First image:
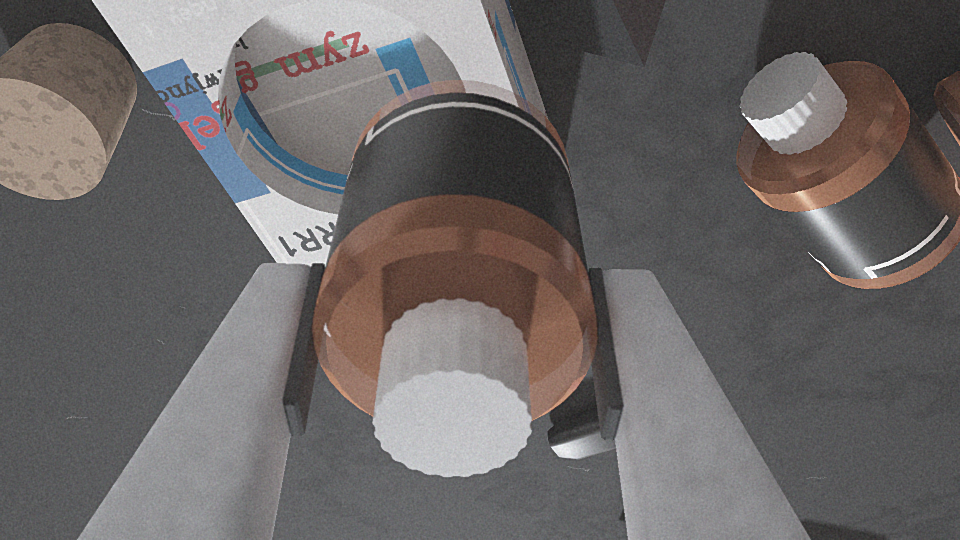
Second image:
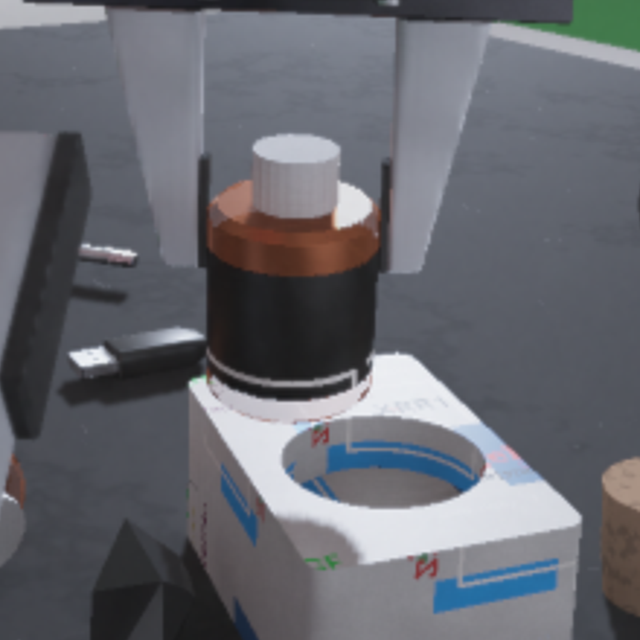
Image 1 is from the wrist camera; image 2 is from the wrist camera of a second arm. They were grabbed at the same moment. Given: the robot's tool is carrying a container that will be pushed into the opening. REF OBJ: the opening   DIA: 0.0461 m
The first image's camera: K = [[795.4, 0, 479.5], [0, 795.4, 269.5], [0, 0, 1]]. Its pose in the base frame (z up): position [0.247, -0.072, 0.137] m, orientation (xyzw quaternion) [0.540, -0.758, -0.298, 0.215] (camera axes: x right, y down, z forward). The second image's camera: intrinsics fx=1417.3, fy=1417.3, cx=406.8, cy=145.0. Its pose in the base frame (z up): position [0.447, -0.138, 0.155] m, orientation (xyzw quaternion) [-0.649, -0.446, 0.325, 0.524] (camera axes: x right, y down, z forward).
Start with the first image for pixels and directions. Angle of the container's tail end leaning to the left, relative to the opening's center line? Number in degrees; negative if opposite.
1
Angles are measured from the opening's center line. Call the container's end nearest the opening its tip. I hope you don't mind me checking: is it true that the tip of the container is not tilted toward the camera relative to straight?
Yes
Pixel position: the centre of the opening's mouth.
[345, 119]
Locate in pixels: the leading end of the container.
[460, 175]
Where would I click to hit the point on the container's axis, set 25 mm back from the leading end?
[457, 264]
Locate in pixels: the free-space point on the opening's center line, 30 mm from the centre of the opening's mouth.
[323, 223]
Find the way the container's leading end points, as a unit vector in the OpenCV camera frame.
[0.00, -0.61, 0.79]
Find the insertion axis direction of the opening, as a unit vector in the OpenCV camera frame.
[0.00, -0.68, 0.73]
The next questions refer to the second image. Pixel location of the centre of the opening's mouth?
[383, 459]
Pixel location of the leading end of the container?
[289, 386]
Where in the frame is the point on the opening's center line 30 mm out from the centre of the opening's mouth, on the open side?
[389, 333]
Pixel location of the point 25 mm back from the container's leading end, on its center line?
[292, 282]
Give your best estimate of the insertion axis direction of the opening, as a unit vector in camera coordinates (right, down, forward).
[-0.04, 0.97, 0.24]
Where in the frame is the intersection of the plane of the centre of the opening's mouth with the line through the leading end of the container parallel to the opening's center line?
[287, 457]
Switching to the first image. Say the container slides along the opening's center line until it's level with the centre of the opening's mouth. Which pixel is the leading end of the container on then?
[461, 120]
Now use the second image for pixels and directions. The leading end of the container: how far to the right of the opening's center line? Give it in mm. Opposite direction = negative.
-21.4
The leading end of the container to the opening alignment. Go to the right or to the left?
Right
